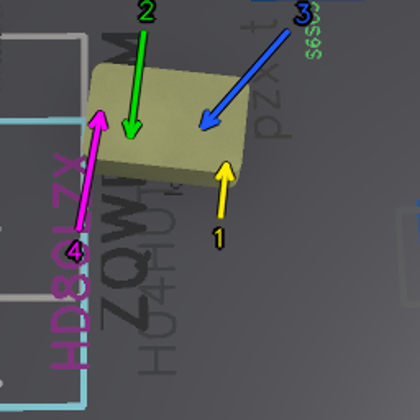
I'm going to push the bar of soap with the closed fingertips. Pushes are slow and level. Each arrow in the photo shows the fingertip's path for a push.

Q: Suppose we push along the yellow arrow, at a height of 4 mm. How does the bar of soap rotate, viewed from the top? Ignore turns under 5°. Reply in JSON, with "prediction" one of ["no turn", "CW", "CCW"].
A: {"prediction": "CCW"}

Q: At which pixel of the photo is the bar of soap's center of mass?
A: (166, 126)

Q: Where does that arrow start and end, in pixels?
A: From (220, 216) to (226, 165)
